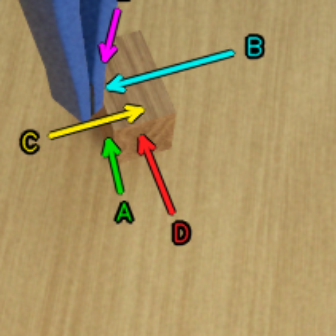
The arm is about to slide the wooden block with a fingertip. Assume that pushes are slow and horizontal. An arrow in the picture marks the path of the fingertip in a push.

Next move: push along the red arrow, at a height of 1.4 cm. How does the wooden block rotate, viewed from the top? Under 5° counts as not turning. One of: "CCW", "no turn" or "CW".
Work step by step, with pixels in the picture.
The push goes from [172, 212] to [142, 138].
In the picture, it goes mostly up.
The center of mass is at [127, 98]. Projected to the push's height, it's at [126, 102].
The push's line passes through the center of mass.
Pushing up, through the center of mass, slides it with almost no turn.
Answer: no turn
